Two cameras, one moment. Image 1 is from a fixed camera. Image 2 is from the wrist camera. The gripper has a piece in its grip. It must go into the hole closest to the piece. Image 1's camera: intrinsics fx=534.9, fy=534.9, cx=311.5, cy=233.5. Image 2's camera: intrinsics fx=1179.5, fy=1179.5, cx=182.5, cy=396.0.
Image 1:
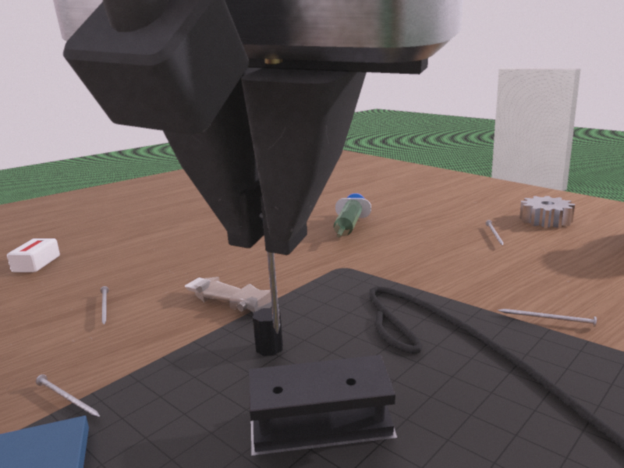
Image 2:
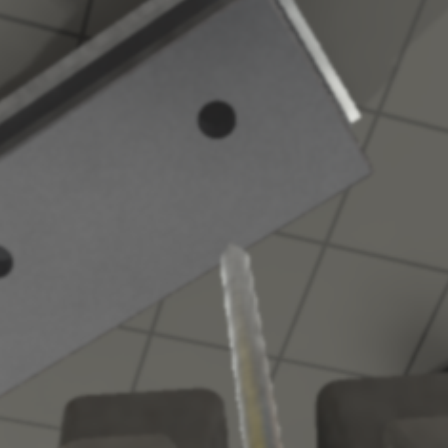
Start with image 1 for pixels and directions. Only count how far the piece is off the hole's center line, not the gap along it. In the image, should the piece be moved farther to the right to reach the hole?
No
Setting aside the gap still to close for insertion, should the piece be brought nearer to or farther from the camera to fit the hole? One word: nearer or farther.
nearer
